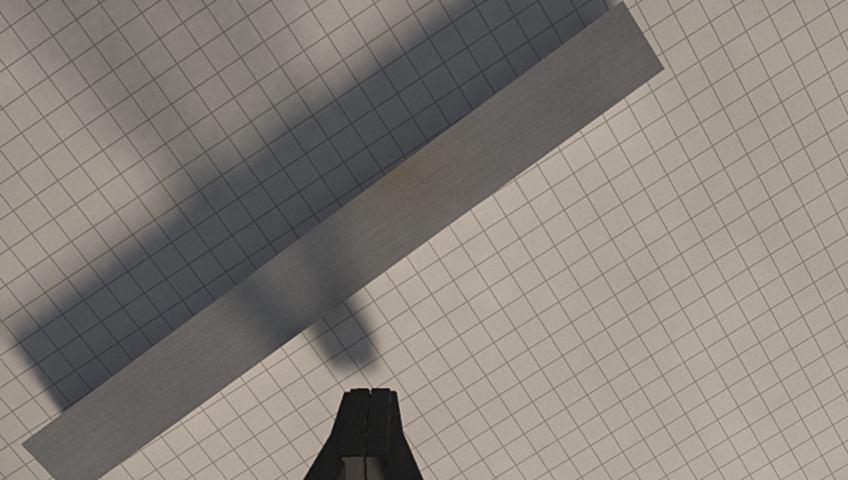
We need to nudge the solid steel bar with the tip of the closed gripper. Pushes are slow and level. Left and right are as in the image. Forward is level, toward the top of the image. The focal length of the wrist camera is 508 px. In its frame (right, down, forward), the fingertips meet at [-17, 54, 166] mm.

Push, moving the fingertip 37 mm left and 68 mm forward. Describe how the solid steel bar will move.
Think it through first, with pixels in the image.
The push goes from [370, 403] to [243, 197].
In the image, it goes mostly up.
The center of mass is at [337, 255].
The push's line passes left of the center of mass.
Pushing up, left of the center of mass, turns it clockwise.
Answer: It slides, and turns clockwise by about 25° (seen from above).
